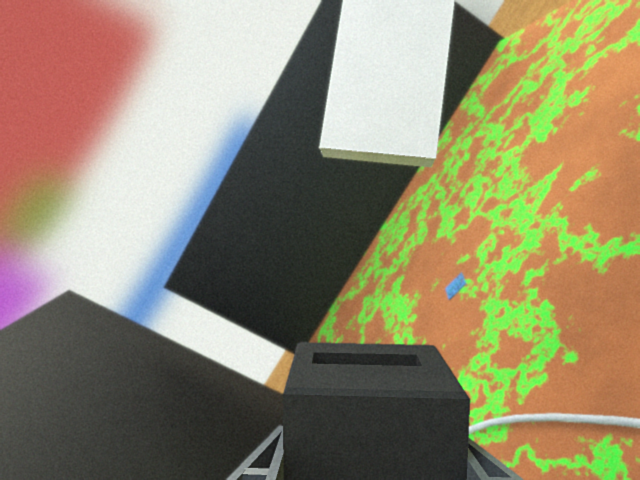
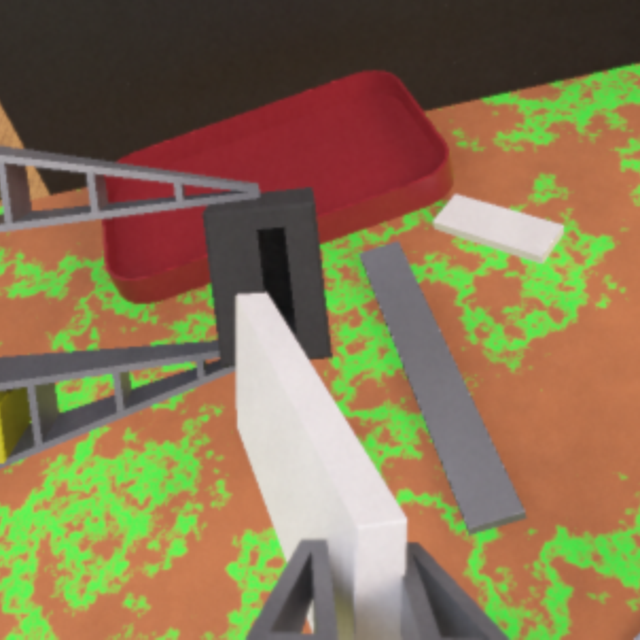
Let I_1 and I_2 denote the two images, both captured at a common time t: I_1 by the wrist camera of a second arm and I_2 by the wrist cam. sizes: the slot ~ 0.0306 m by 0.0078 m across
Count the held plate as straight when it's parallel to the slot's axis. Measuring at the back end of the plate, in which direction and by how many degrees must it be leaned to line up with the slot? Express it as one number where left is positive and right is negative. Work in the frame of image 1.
+7°

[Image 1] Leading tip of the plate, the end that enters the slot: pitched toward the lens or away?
Toward the lens

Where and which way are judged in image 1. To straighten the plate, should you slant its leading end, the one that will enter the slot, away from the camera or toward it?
away

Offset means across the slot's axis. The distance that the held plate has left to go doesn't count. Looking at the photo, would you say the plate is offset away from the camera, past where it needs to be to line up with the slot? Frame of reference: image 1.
No

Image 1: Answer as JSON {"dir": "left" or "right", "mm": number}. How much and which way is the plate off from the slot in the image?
{"dir": "right", "mm": 1.9}
